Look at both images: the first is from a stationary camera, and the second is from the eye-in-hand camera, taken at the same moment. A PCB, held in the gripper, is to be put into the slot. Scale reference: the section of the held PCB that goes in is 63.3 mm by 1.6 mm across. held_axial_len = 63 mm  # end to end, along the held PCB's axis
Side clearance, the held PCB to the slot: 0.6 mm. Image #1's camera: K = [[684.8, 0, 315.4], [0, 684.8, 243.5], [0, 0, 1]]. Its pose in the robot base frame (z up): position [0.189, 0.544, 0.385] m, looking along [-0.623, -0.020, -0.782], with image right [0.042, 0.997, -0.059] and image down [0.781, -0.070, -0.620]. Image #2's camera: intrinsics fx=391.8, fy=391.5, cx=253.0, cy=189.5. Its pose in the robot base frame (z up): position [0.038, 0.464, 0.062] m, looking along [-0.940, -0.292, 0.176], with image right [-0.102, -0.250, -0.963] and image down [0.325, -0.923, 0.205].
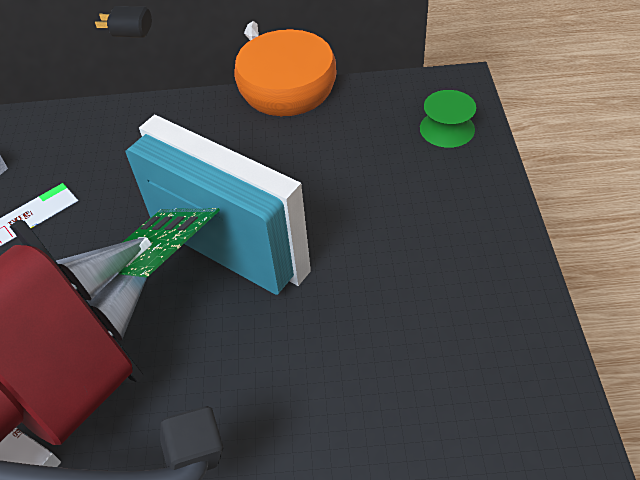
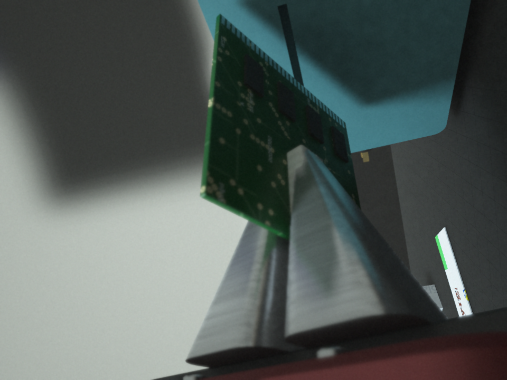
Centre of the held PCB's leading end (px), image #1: [189, 209]
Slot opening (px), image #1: [184, 199]
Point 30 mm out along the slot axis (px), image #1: [152, 230]
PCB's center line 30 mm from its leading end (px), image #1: [156, 238]
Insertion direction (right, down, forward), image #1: [0.57, -0.67, 0.49]
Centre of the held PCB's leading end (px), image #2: [289, 76]
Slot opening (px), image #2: [299, 86]
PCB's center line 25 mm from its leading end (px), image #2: [294, 132]
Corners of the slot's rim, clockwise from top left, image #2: [277, 6], [286, 3], [315, 141], [309, 143]
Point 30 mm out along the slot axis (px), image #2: [312, 148]
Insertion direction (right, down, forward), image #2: [-0.07, -0.82, 0.57]
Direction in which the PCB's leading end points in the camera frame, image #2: [0.00, -0.83, 0.56]
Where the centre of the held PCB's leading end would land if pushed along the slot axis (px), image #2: [287, 65]
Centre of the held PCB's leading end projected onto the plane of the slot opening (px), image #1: [195, 203]
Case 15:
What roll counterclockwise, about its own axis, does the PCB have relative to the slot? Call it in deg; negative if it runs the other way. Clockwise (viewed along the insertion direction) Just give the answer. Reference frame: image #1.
30
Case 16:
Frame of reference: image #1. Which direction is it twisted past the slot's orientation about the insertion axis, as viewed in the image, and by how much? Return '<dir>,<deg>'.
counterclockwise,30
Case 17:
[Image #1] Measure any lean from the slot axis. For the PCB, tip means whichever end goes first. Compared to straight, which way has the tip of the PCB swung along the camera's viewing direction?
Away from the camera
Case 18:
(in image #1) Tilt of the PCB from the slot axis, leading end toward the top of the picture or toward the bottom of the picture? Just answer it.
Down
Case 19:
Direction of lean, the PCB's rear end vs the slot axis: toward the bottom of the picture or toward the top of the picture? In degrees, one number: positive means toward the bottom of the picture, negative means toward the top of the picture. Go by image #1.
-3
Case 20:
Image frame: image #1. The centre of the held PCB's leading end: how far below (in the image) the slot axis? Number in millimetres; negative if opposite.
6
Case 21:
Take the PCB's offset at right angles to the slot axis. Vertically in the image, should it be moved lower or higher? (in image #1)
Higher
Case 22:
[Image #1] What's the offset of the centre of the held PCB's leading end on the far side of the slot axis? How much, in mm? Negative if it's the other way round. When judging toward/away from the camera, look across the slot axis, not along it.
-8
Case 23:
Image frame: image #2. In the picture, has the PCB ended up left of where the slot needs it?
Yes
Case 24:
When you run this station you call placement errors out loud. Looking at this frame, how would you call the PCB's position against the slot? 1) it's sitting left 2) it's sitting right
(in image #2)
1
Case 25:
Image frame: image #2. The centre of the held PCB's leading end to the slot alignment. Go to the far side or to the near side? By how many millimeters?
Far side, 10 mm
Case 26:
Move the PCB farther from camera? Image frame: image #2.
Yes
